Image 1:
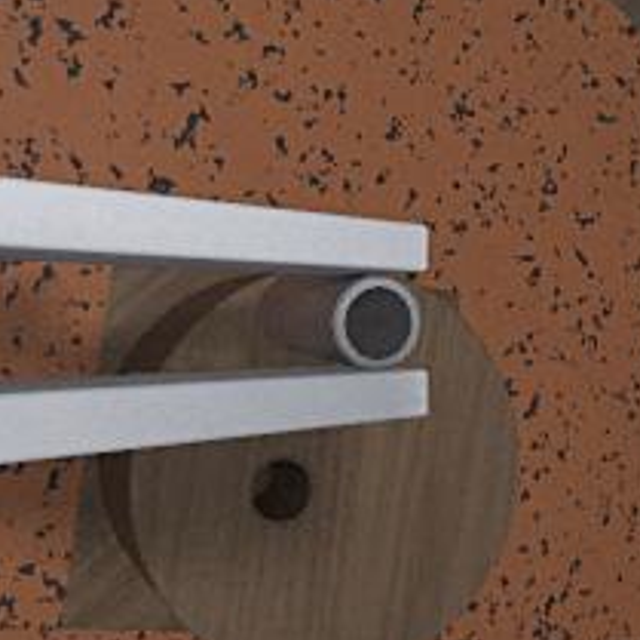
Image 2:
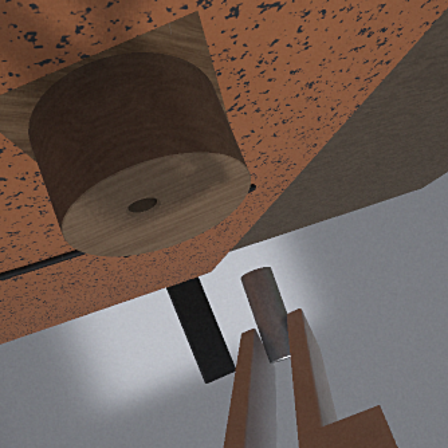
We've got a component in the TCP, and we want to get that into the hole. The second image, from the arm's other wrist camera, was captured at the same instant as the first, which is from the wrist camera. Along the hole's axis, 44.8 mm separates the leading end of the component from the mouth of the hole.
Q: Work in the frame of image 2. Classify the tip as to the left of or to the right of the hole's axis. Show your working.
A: Tip at (255, 273), hole at (143, 207)
Gap along the axis ≈ 44.8 mm
Pushed straight in, it lands at (207, 155)
Its miss has a component of 78.4 px right
Scale that way ≈ 2.76 px/mm
Offset = 78.4 / 2.76 = 28.4 mm
Answer: right

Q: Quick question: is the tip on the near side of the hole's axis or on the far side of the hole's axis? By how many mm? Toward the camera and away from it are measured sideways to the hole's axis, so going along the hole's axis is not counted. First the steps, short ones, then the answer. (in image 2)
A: Image 2: tip at (255, 273), hole at (143, 207)
Image 1: tip at (295, 312), hole at (283, 491)
Let g be the gap along the axis, d the offset away from image 2's camera, and s the offset to the right in image 2
s ≈ 28.4 mm
In image 2 it looks 30.6 mm out along the axis: 0.9 g + 0.44 d - 0.04 s = 30.6
In image 1 it looks -9.6 mm out along the axis: 0.34 g + 0.91 d - 0.24 s = -9.6
Solving: g = 45.0 mm, d = -19.9 mm
Answer: near side, 19.9 mm

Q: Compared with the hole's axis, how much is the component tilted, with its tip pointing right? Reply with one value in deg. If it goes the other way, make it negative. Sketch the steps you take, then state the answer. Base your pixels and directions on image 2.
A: Tip at (255, 273)
20 mm back along its center line: (275, 329)
If it were straight, that would be at (278, 328)
The difference has a component of 2.9 px left
At about 3.06 px/mm, that's 2.9 / 3.06 = 0.9 mm
Its rear end leans asin(0.9 / 20) = 3° that way, so its tip points right
Answer: +3
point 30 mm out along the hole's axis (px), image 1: (341, 521)
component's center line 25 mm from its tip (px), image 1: (362, 321)
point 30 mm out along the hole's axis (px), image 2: (170, 278)
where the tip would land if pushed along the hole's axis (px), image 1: (217, 313)
